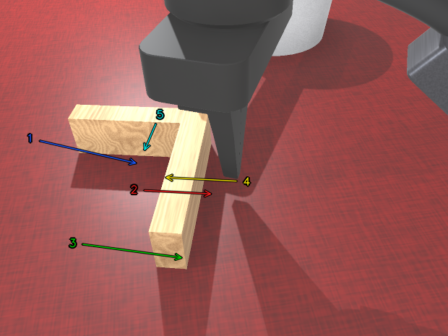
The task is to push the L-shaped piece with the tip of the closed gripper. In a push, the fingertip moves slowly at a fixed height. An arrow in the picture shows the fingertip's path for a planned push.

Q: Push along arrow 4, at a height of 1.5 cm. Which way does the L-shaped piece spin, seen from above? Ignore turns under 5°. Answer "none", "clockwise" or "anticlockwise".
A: clockwise
